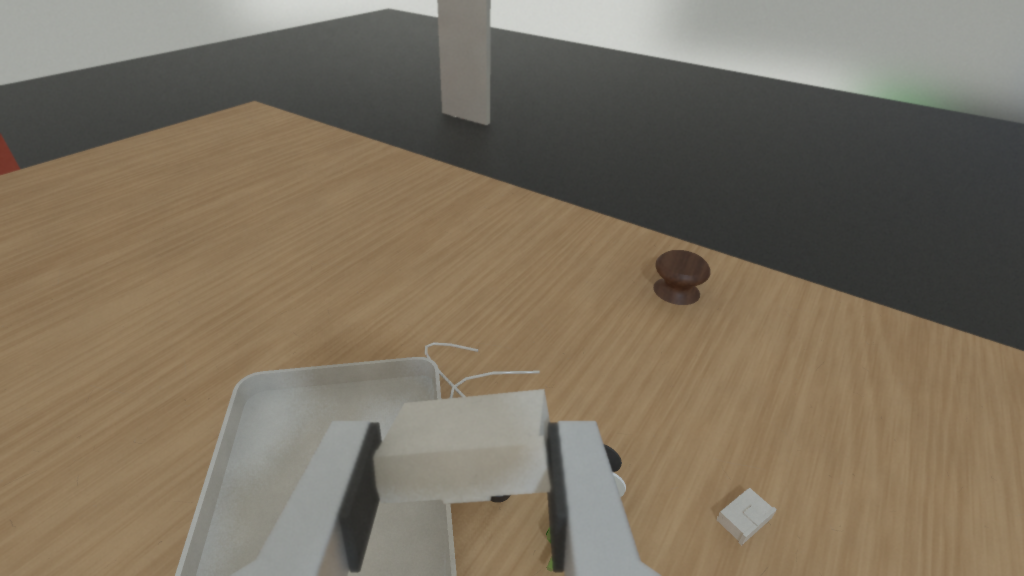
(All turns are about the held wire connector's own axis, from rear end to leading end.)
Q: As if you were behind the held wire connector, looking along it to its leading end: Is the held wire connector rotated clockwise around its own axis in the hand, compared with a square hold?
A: No
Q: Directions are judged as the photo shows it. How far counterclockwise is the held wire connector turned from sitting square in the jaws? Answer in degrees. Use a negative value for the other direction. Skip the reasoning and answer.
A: 10
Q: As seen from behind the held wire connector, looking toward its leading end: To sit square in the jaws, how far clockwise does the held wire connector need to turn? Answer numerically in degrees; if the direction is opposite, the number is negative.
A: 10
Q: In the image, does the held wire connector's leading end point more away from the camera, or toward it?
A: Away
